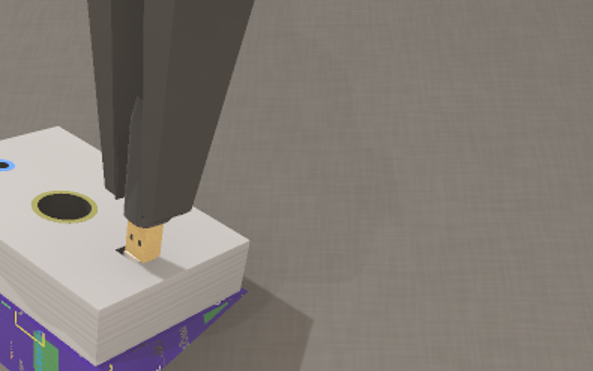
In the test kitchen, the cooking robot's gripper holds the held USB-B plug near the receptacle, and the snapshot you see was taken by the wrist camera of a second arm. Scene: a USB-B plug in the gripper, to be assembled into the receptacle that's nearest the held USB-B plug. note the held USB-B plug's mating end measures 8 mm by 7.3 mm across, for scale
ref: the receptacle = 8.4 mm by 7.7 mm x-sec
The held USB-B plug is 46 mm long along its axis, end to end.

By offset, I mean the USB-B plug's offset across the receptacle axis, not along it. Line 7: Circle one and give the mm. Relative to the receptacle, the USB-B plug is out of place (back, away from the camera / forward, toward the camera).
Forward, toward the camera, 3.0 mm
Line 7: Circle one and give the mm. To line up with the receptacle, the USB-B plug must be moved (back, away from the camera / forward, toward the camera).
Back, away from the camera, 3.0 mm
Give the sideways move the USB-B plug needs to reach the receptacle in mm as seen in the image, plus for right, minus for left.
-2.7 mm
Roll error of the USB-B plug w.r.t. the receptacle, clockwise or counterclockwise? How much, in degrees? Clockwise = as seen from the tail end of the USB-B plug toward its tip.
Clockwise, 5°
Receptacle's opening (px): (134, 252)
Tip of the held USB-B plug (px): (144, 253)
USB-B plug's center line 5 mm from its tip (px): (145, 238)
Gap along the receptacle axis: 1.8 mm
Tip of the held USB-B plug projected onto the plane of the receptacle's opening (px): (143, 259)
